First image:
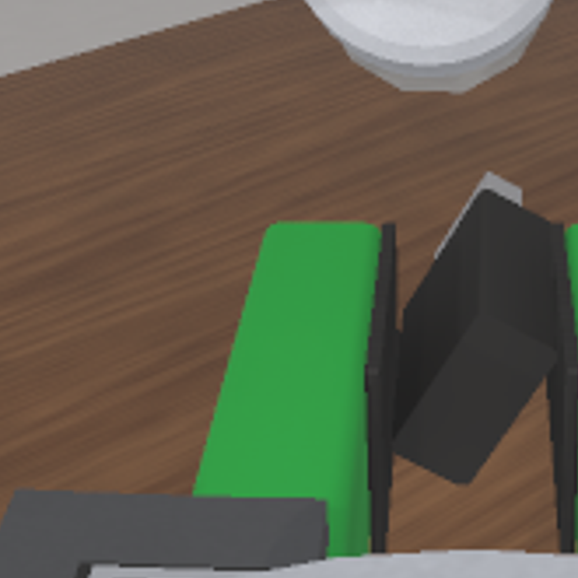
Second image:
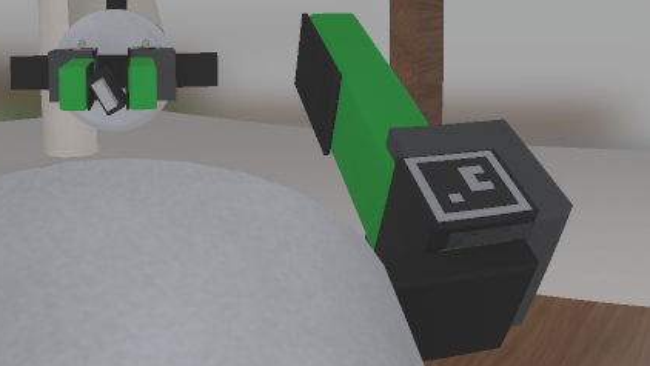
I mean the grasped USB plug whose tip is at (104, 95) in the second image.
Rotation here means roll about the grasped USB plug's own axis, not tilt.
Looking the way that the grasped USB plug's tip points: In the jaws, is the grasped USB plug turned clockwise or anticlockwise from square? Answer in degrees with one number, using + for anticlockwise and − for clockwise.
-30
